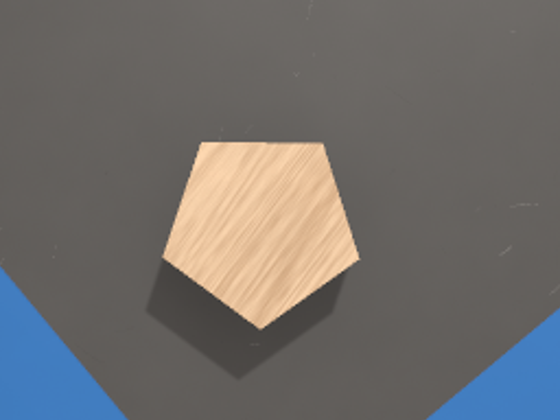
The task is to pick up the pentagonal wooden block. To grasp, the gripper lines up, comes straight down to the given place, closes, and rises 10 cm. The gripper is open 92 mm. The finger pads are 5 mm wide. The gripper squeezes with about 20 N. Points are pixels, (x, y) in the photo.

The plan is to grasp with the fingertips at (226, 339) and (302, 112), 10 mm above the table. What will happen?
It's held firmly, and lifts cleanly.
